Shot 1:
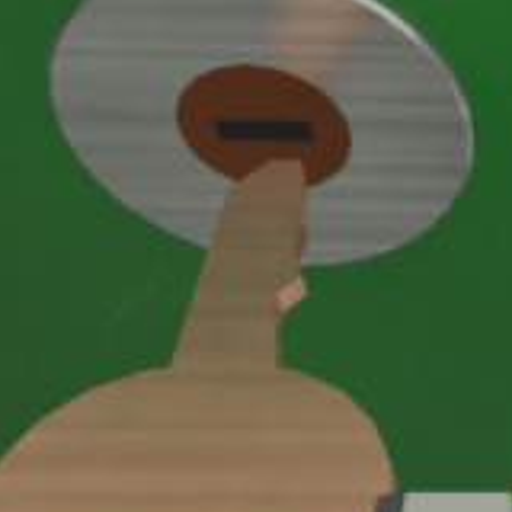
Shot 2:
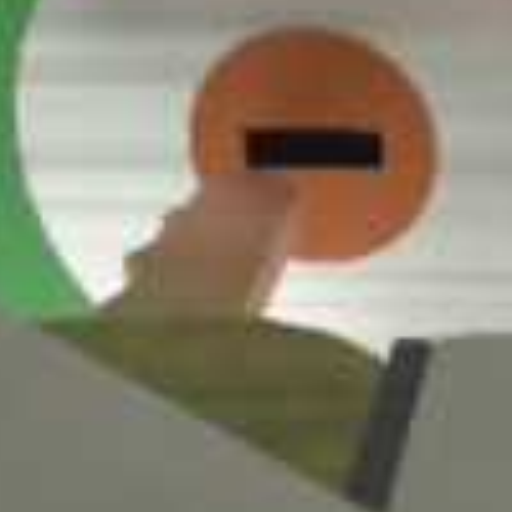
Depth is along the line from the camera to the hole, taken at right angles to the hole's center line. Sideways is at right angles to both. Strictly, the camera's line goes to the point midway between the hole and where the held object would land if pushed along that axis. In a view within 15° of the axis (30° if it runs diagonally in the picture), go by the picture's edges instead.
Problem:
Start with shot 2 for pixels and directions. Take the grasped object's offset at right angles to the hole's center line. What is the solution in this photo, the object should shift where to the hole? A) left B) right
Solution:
B

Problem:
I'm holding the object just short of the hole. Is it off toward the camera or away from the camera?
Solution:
It's off away from the camera.

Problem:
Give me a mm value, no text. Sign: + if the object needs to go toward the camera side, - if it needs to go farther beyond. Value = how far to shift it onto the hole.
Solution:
2
